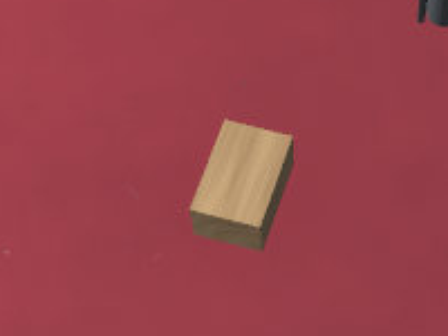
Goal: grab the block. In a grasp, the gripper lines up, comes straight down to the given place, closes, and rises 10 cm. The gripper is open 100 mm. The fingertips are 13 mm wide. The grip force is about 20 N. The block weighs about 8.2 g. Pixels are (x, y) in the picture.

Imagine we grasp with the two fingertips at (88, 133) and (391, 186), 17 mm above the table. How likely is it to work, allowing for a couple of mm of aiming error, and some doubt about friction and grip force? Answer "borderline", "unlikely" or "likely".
borderline
